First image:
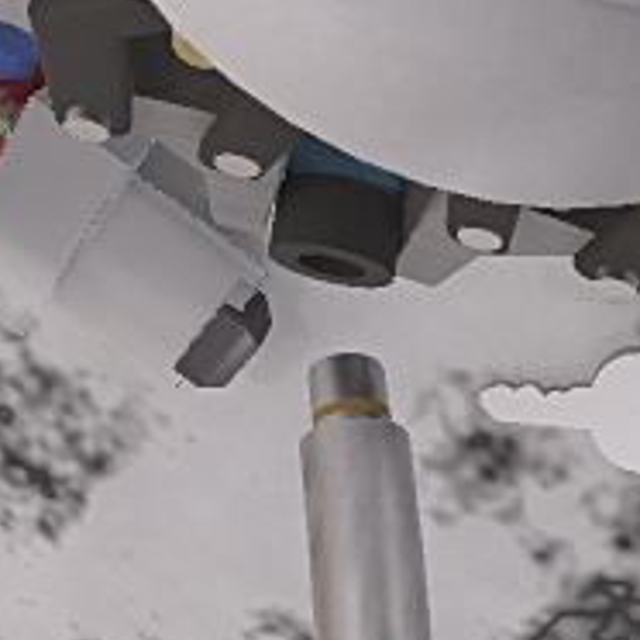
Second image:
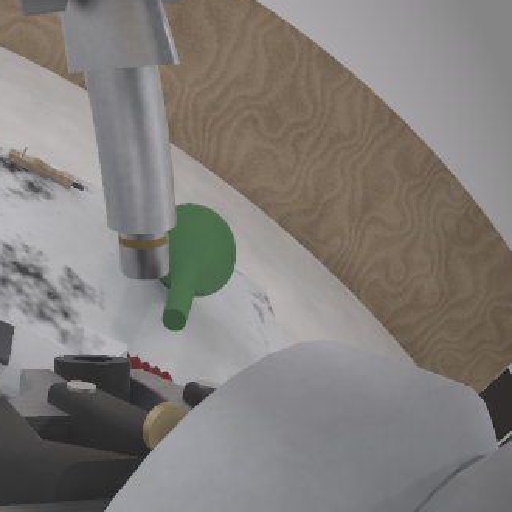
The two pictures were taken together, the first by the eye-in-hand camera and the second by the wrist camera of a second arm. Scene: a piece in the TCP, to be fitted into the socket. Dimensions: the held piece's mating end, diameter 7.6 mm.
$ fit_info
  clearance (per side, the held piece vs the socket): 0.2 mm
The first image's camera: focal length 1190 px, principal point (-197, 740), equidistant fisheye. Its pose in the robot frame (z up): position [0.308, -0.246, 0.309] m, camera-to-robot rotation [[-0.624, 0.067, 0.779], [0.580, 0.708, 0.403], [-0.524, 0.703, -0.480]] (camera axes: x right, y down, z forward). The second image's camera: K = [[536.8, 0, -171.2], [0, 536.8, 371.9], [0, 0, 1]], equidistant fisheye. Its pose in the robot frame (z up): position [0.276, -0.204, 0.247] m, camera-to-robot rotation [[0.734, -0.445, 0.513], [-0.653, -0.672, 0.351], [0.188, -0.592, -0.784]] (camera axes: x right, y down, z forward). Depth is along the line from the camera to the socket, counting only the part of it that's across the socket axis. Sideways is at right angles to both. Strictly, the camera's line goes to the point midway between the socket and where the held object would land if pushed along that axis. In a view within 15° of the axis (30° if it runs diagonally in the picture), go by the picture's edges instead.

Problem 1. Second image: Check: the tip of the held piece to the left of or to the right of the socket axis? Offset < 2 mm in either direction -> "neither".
Right

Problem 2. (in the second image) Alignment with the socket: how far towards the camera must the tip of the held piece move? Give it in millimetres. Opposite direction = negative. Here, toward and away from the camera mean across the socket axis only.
-17.0

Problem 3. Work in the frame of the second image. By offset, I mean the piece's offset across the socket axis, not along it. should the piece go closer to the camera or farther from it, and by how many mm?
farther from the camera, 17.0 mm

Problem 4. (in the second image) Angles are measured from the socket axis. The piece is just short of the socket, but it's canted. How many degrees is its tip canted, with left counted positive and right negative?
-2°

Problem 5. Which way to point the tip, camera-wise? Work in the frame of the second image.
Toward the camera.

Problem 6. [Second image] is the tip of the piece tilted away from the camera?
yes

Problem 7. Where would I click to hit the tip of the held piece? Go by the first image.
(345, 371)

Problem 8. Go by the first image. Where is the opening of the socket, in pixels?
(330, 266)

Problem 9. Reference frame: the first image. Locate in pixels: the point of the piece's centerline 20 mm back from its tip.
(368, 572)

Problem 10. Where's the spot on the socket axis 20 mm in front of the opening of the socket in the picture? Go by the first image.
(299, 437)

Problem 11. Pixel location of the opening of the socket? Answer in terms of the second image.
(92, 358)

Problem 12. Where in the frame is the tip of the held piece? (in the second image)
(145, 271)

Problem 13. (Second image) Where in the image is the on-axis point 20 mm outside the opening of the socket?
(91, 249)

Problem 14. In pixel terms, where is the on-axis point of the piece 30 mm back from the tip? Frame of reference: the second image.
(120, 66)

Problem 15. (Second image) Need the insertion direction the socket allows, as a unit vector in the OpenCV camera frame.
[0.04, 0.99, 0.13]

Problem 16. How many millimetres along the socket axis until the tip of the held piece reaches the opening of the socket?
15.2 mm

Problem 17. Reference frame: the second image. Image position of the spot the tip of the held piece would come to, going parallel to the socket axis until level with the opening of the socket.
(144, 372)

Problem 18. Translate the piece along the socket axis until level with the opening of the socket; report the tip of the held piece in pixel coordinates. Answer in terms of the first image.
(370, 222)

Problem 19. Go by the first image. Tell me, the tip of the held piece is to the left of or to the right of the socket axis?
Right

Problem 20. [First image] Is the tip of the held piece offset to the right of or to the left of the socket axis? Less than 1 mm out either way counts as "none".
Right
